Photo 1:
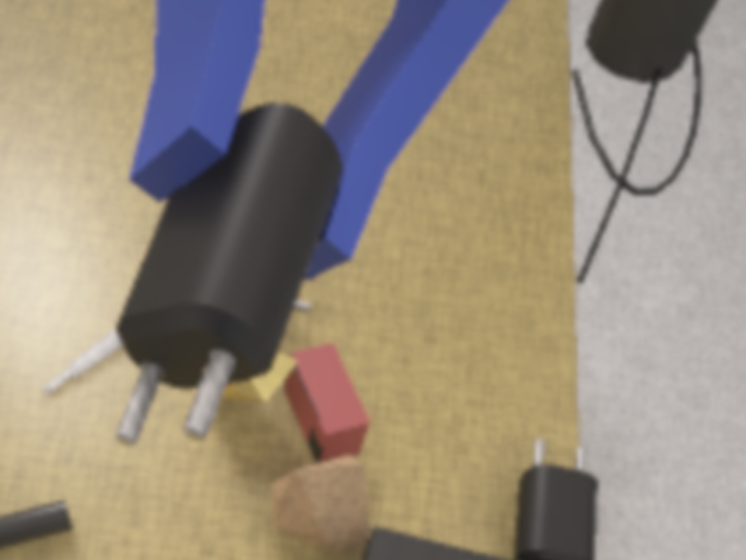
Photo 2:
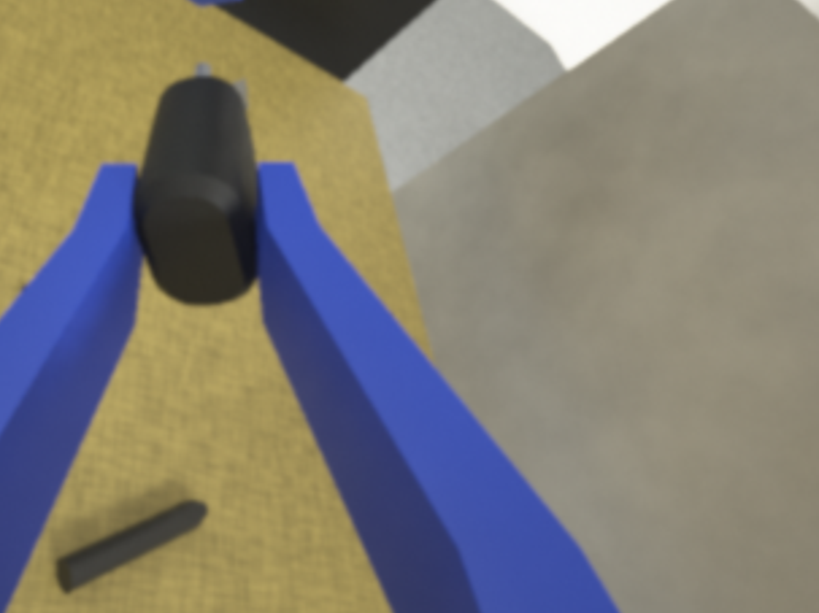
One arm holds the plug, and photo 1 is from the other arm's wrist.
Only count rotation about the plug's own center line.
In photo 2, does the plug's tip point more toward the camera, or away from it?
away

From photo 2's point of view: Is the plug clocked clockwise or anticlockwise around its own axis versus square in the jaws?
anticlockwise
